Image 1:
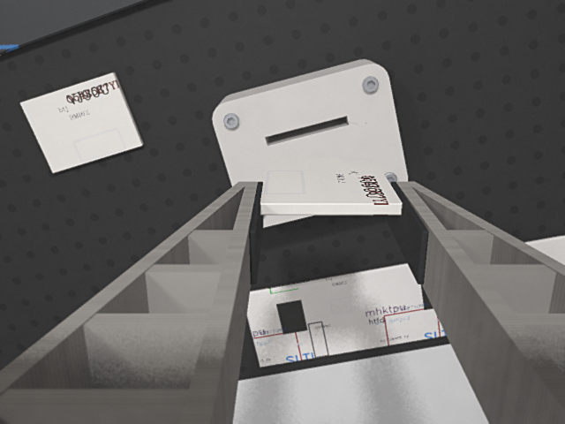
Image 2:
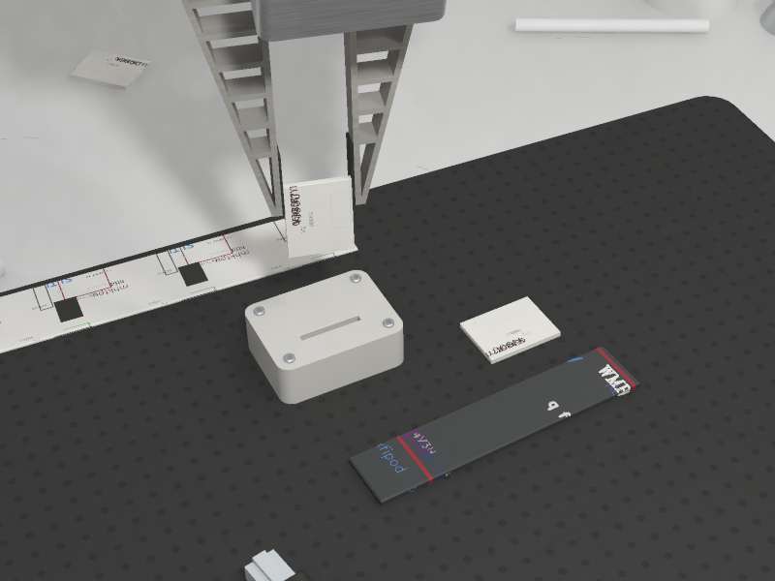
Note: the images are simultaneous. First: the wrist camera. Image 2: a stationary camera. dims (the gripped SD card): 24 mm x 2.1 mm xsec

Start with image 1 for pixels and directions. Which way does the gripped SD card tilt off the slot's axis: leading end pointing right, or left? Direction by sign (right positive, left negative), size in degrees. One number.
0
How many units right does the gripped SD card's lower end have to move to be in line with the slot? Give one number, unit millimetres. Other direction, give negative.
-1.7
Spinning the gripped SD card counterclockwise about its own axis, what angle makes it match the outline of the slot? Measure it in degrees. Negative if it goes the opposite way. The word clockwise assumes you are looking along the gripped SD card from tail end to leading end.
15
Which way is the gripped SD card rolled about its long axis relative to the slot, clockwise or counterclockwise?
Clockwise
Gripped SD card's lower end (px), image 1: [320, 162]
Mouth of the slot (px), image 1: [306, 131]
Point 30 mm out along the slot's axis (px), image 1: [311, 155]
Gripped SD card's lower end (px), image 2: [321, 251]
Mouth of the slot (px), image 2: [330, 327]
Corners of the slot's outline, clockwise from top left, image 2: [299, 335], [357, 315], [360, 319], [302, 340]
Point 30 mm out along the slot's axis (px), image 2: [326, 268]
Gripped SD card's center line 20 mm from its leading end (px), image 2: [318, 208]
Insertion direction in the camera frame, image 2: [0.02, 0.74, 0.67]
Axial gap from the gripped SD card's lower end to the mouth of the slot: 38.6 mm
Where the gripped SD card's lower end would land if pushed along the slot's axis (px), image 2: [326, 329]
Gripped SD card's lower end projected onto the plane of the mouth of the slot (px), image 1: [312, 129]
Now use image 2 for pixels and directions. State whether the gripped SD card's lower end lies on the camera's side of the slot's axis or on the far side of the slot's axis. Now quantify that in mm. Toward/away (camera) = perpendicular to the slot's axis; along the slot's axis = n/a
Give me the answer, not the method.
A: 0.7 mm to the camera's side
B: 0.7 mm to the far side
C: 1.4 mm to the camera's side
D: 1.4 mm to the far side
A
